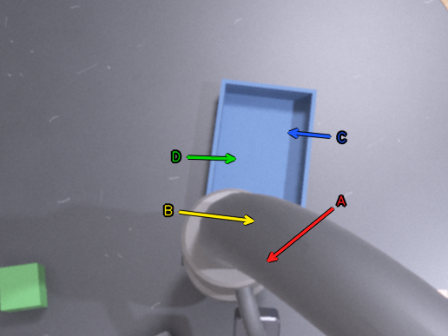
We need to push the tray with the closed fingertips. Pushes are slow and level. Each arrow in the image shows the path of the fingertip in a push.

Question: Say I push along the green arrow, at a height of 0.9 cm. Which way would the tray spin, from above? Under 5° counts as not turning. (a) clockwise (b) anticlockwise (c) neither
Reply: c
